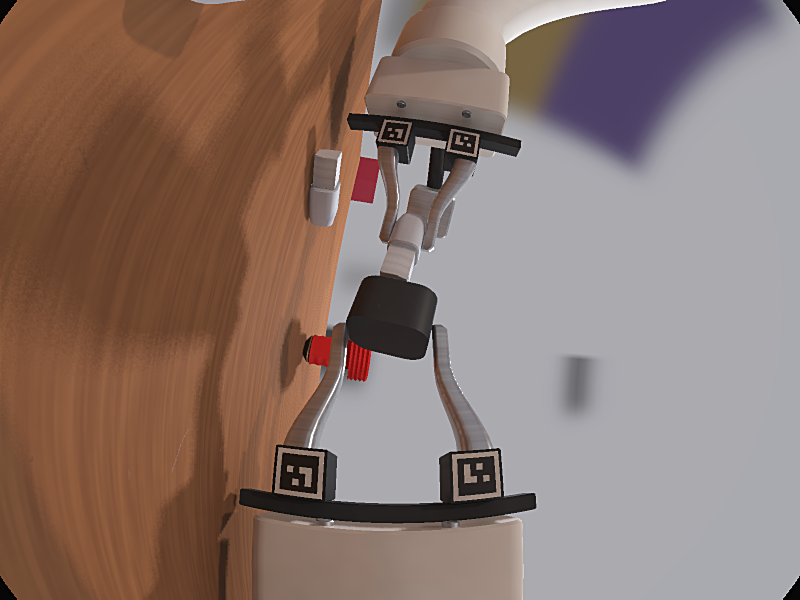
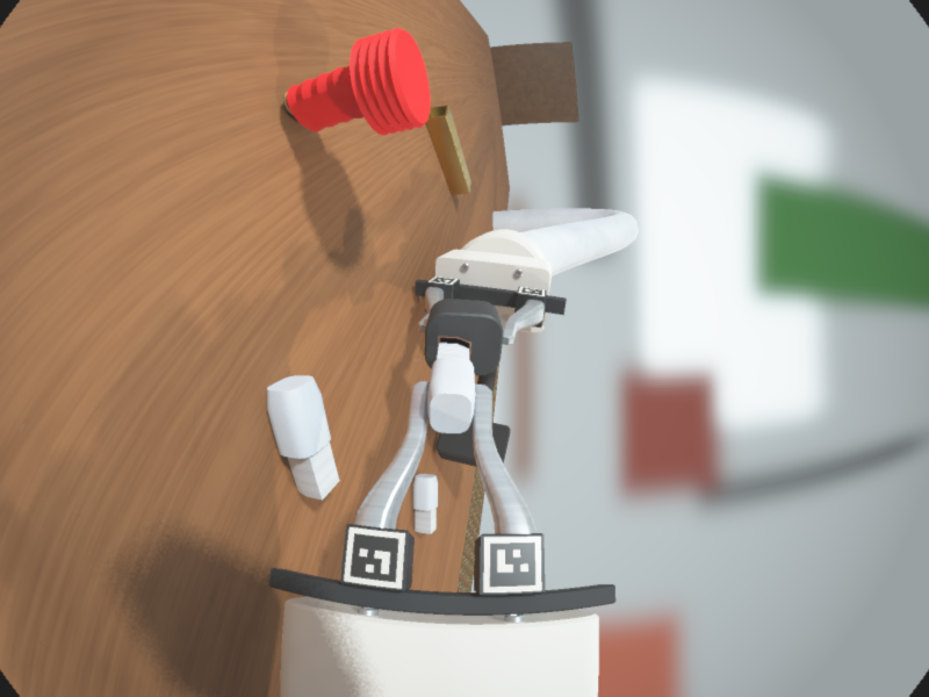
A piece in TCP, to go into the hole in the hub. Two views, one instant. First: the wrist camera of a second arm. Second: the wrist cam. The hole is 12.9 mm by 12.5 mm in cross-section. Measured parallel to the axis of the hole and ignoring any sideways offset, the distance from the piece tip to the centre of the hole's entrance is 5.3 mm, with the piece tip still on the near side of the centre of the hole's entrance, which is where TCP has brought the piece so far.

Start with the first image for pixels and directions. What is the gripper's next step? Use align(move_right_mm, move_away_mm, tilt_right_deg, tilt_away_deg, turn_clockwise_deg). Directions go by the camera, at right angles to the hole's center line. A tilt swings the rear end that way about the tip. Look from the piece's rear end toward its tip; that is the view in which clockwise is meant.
align(0.2, -0.2, 0, 0, 0)
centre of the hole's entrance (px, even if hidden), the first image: (390, 292)
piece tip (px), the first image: (393, 283)
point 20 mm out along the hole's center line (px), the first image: (401, 258)
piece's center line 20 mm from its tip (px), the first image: (403, 251)
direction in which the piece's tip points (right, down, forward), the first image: [-0.23, 0.79, -0.56]
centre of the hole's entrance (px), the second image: (454, 352)
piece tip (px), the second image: (453, 357)
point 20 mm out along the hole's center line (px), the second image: (453, 375)
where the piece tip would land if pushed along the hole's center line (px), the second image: (453, 352)
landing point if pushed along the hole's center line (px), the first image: (390, 293)
